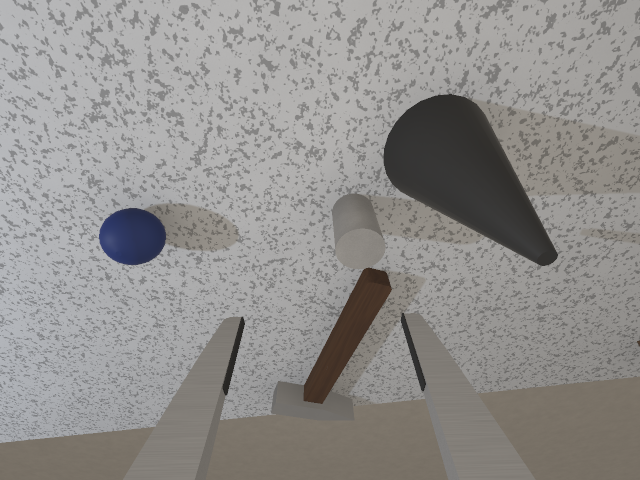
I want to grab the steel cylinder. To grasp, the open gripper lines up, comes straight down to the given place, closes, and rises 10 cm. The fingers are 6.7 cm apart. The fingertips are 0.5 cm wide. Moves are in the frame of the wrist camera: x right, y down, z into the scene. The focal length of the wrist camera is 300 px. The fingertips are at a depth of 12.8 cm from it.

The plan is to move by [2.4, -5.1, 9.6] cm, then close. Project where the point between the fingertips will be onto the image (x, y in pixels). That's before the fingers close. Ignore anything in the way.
[352, 216]

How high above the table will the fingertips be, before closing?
1.5 cm

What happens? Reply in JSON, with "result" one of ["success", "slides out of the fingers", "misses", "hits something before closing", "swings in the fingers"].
{"result": "success"}

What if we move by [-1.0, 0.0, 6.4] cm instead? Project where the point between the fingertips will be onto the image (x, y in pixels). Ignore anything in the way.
[306, 292]

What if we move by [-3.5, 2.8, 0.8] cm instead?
[246, 375]
